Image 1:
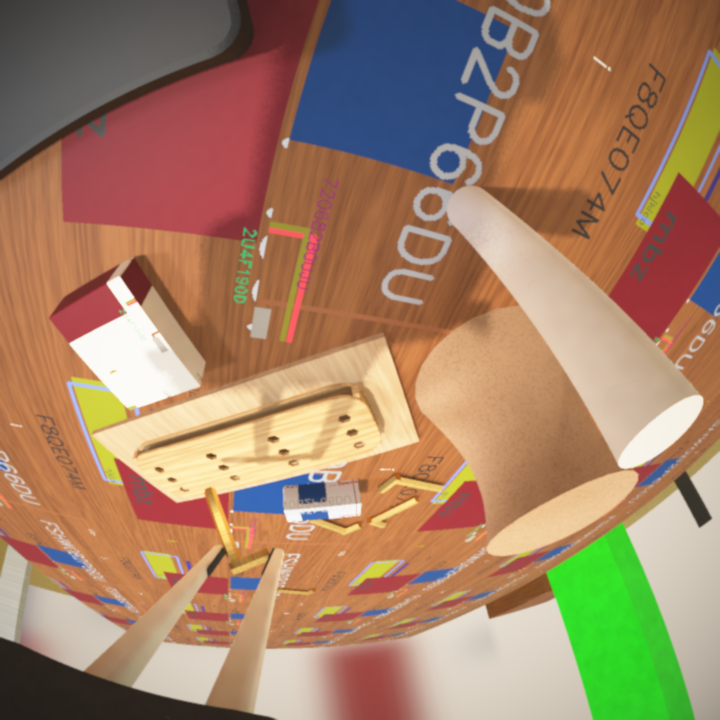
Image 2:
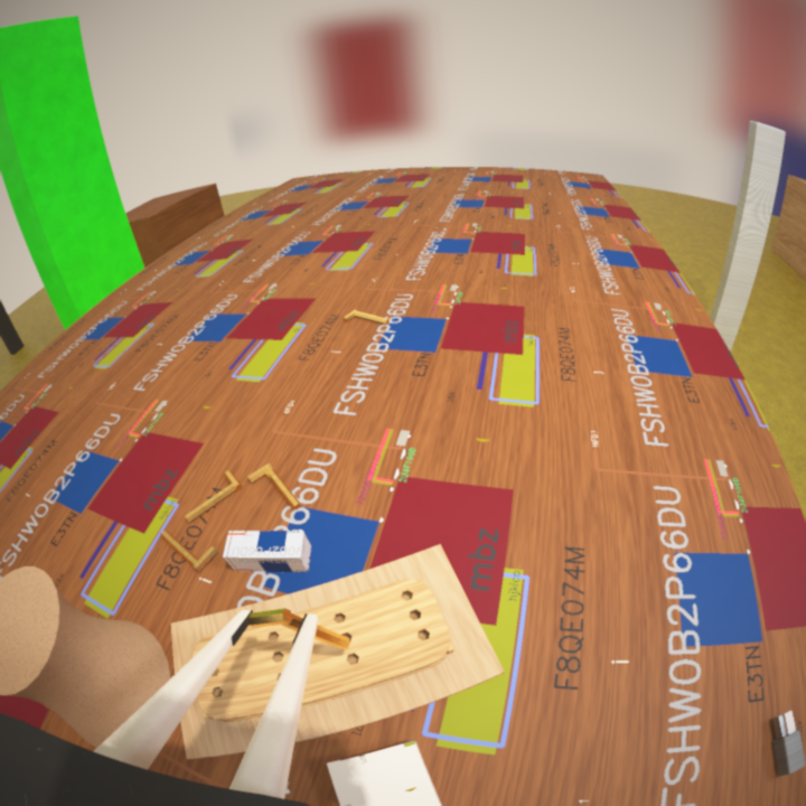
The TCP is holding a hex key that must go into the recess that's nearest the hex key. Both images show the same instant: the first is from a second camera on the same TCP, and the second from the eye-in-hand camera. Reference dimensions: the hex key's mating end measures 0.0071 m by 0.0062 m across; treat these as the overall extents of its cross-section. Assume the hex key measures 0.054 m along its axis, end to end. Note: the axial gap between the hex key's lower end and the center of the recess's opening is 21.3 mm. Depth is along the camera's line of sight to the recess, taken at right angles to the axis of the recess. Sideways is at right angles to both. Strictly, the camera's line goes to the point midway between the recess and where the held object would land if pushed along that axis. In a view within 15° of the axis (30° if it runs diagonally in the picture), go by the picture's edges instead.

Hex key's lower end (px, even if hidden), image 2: (345, 643)
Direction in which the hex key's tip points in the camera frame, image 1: [-0.50, -0.56, 0.67]
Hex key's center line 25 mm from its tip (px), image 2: (316, 631)
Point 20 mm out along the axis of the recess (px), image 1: (208, 485)

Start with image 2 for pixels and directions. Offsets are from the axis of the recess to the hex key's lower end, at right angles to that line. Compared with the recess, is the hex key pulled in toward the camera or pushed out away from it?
Pushed out

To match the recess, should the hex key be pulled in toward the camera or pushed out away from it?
Pulled in
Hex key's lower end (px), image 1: (209, 490)
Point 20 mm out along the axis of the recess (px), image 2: (345, 649)
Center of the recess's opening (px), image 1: (211, 456)
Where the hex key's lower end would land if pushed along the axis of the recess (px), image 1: (212, 459)
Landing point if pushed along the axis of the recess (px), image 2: (353, 653)

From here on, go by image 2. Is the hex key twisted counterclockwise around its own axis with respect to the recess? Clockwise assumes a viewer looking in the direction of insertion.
No

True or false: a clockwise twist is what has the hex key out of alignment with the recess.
True
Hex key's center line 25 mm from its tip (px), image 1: (221, 525)
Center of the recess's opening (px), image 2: (352, 658)

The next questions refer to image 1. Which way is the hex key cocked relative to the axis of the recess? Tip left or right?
Left

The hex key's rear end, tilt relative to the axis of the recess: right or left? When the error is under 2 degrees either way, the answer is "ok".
Right
